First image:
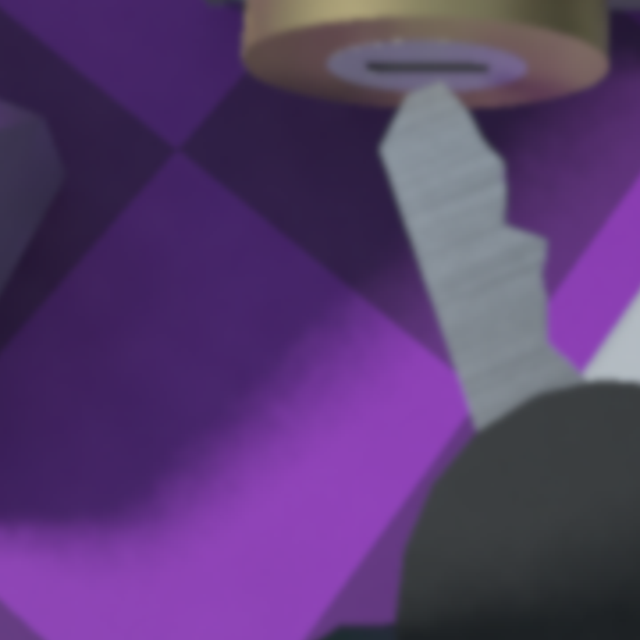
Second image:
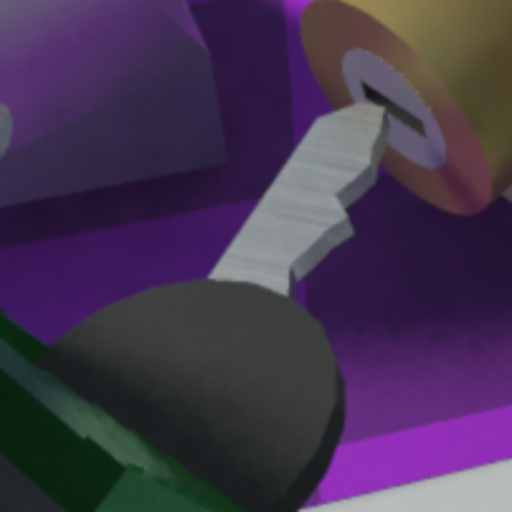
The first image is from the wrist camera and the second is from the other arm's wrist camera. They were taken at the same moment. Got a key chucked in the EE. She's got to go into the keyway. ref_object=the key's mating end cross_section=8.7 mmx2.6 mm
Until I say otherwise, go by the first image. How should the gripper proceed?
Swing the key's rear end 21° left, pivoting on its tip. Roll it 3° clockwise, as seen from its rear end. Shift the key 1.4 mm to the far side. Then push it straight in.
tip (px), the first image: [426, 91]
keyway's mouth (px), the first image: [427, 67]
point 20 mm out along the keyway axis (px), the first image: [416, 351]
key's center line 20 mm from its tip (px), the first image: [523, 360]
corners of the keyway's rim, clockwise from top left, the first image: [364, 61], [488, 62], [489, 72], [368, 71]
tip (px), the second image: [375, 113]
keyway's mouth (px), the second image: [394, 109]
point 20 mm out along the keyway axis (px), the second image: [229, 237]
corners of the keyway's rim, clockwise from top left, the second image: [360, 79], [423, 121], [427, 140], [365, 98]
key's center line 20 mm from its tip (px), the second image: [271, 273]
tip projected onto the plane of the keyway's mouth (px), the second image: [392, 100]
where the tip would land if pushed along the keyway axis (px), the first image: [428, 62]
